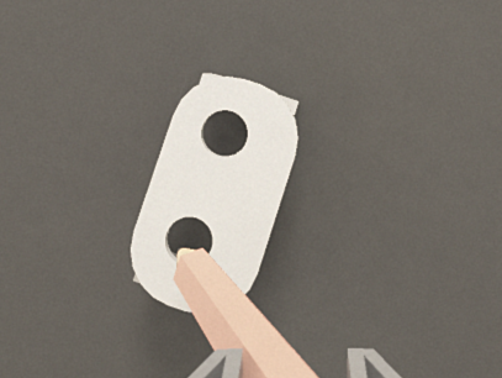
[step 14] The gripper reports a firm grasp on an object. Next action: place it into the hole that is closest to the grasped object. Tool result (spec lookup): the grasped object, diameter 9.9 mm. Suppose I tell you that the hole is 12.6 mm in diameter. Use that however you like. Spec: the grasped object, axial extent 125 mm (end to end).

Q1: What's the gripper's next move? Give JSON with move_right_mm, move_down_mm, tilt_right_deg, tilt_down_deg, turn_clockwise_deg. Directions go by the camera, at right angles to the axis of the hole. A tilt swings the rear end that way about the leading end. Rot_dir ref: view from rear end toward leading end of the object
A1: {"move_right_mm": 0.1, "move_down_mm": 0.7, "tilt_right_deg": -21, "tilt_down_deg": 1, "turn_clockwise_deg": 0}
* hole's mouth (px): (188, 241)
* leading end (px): (179, 249)
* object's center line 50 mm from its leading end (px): (230, 319)
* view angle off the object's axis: 17°
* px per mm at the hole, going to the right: 3.8
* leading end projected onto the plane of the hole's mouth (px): (188, 238)
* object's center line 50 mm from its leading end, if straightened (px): (120, 331)
